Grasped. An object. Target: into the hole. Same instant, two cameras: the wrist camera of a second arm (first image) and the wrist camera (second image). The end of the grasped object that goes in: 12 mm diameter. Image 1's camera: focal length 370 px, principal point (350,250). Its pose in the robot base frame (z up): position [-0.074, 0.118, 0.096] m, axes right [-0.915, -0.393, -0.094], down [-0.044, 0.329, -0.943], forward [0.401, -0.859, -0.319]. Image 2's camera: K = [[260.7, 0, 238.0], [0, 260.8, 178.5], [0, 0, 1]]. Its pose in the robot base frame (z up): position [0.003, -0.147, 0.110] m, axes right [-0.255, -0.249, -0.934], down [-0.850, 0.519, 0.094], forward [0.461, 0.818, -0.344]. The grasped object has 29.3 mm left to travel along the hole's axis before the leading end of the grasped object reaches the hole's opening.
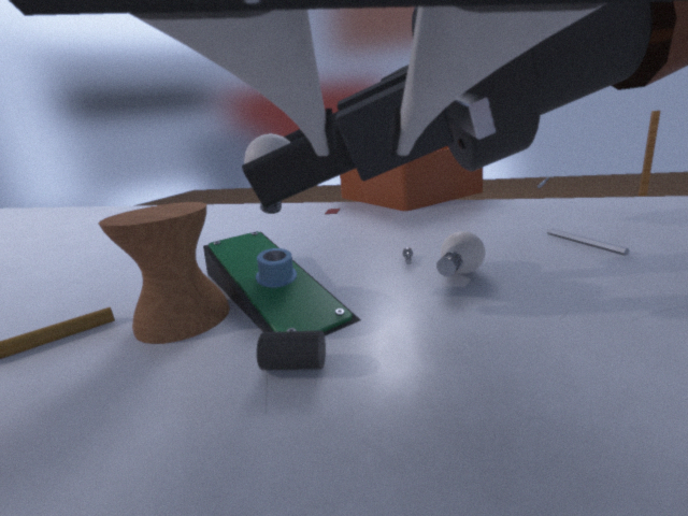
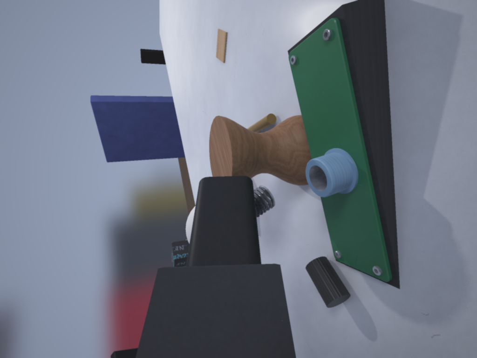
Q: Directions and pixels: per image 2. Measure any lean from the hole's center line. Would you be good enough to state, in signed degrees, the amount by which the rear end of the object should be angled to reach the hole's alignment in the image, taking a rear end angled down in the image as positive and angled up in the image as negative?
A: -12°

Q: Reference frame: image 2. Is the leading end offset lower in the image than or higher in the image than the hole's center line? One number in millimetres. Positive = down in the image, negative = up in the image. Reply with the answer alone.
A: 0.1
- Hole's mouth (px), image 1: (274,255)
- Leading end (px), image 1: (270,208)
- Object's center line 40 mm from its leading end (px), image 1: (273,138)
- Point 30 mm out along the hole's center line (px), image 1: (270,207)
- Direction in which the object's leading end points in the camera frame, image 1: [-0.16, 0.79, 0.59]
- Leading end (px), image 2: (267,196)
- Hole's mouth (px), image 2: (317,178)
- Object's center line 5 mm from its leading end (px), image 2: (259,201)
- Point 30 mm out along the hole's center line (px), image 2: (266,196)
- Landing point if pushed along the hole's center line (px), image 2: (318,178)
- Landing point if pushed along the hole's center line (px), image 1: (275,255)
